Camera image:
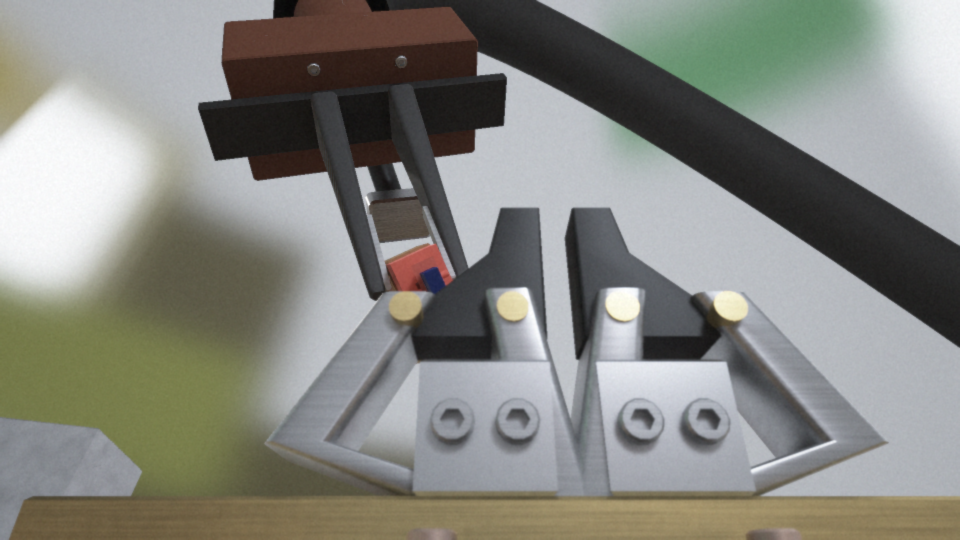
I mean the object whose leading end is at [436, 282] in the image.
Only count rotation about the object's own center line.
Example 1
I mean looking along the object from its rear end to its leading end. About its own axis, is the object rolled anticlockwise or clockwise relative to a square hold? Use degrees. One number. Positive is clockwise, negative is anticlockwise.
15
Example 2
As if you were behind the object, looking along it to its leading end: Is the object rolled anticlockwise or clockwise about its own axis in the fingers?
clockwise
